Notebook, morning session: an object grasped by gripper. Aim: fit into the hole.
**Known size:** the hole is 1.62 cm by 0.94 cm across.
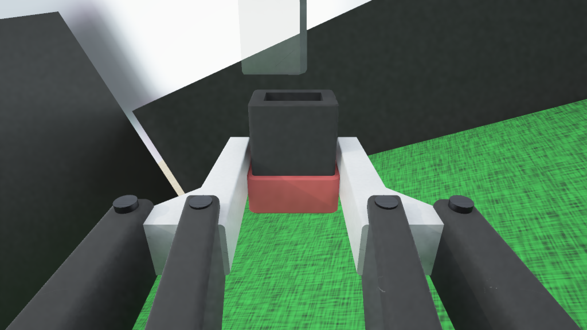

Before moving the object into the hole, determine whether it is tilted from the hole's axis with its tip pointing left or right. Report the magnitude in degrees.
right, 1°
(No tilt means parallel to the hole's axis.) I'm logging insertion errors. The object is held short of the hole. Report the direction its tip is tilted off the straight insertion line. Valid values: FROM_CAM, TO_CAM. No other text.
TO_CAM
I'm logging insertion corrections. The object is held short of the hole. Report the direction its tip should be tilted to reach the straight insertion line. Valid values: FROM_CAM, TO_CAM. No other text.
FROM_CAM
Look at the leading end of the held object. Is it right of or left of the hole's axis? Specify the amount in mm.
left, 5 mm
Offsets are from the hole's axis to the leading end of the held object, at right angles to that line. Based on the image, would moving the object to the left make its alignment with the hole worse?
Yes
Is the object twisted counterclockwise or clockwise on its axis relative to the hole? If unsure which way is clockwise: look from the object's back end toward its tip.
clockwise
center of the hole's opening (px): (293, 96)
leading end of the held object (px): (275, 73)
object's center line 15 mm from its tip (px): (273, 13)
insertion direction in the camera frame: [0.00, 0.90, 0.43]
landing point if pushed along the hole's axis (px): (275, 96)
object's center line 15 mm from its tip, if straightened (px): (273, 13)
